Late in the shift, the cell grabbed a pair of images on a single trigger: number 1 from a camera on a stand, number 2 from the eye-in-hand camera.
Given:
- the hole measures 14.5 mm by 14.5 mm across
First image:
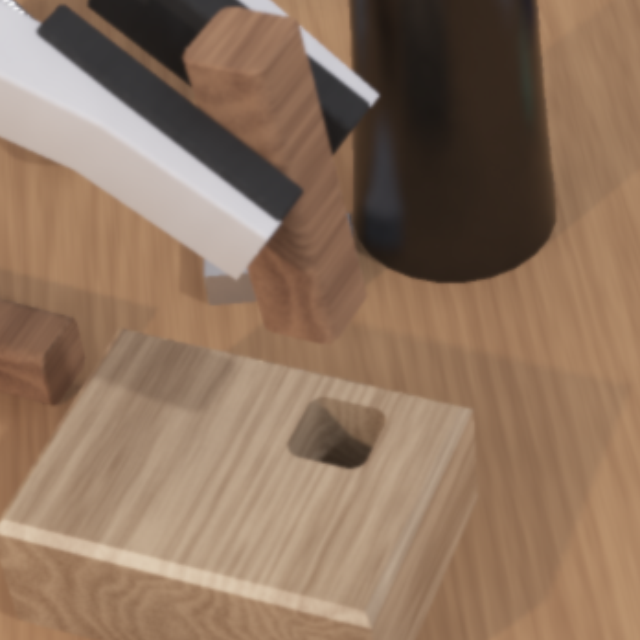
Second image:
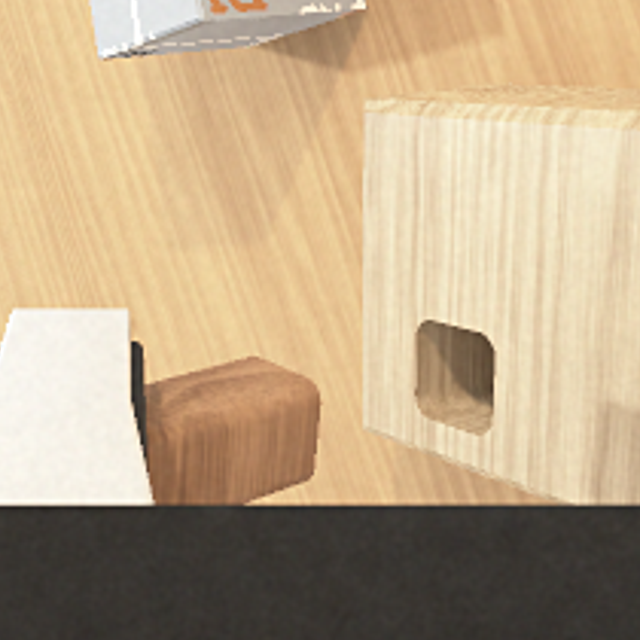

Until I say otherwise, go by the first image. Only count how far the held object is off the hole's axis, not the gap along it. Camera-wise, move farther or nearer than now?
Farther
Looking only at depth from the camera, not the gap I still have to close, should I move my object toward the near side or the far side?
Toward the far side.
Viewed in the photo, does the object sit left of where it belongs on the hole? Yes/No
Yes
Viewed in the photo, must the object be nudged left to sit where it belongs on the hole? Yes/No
No
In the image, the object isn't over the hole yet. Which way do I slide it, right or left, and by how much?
Right, 1.0 mm
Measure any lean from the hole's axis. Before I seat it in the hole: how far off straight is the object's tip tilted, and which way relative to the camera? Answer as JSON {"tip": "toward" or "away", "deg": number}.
{"tip": "toward", "deg": 2.0}
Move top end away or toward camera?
toward
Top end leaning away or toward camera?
away
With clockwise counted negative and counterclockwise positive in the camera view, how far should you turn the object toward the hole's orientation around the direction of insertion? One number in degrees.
+6.3°
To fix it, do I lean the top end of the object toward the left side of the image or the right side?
Right side
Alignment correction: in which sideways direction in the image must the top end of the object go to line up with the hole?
Right
